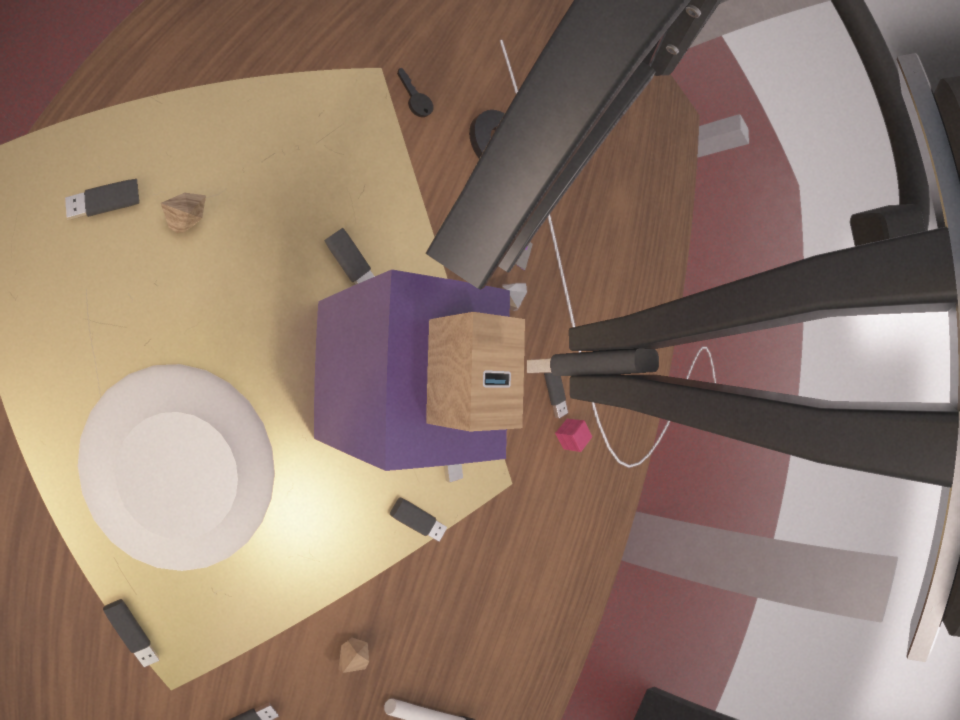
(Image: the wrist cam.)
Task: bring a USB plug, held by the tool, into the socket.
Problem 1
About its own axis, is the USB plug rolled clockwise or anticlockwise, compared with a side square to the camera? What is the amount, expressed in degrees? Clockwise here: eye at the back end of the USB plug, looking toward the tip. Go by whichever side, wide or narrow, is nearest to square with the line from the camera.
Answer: Clockwise, 1.2 deg
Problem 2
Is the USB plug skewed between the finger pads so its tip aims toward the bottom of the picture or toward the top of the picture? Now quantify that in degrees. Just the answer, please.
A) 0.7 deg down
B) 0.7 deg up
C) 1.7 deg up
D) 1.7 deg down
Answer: D
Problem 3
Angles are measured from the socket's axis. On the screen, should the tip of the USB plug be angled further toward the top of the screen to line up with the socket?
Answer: Yes
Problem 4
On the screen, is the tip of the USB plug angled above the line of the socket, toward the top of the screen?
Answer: No
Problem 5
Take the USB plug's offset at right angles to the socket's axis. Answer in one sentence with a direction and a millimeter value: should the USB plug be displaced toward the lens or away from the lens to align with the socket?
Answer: It should be displaced 1.3 mm toward the lens.
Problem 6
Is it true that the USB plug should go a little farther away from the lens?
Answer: No
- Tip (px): (538, 366)
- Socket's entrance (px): (497, 379)
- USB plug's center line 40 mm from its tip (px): (635, 361)
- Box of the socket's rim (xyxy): [484, 372, 509, 385]
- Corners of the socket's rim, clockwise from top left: (484, 372), (509, 373), (509, 385), (484, 385)
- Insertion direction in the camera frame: [-0.61, 0.01, 0.79]
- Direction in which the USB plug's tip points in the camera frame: [-0.62, 0.04, 0.78]
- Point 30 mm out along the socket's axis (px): (554, 380)
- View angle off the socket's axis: 39.9 deg
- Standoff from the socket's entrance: 21.1 mm
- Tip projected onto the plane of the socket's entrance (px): (499, 366)
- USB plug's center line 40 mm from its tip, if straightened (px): (634, 365)
